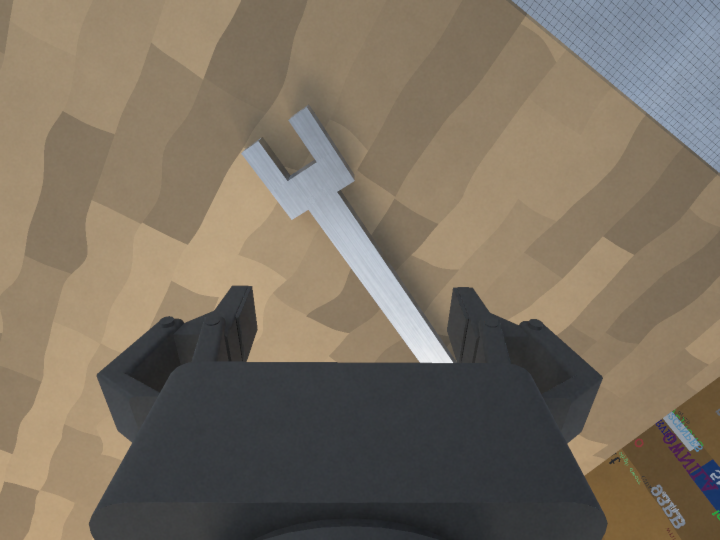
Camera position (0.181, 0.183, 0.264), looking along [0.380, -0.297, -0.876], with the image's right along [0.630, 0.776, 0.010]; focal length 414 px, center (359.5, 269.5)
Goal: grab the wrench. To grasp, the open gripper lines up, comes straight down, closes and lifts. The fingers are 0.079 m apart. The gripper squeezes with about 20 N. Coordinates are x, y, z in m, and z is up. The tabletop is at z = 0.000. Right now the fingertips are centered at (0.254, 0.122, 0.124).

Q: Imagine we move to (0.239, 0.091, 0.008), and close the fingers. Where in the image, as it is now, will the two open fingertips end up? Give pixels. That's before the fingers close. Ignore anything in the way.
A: (243, 219) and (363, 220)

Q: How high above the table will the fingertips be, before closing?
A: 0.008 m

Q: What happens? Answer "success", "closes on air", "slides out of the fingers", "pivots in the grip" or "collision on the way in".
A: collision on the way in
